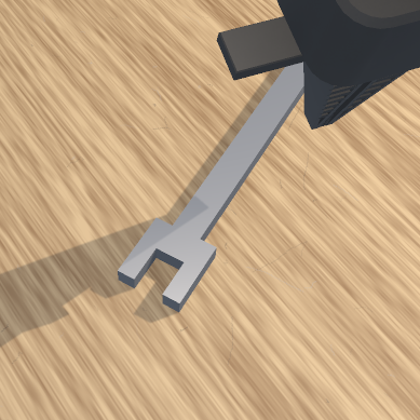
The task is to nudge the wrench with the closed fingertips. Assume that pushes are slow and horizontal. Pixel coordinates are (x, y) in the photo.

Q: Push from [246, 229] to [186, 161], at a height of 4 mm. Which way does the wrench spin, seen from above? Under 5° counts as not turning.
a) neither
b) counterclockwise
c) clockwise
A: c
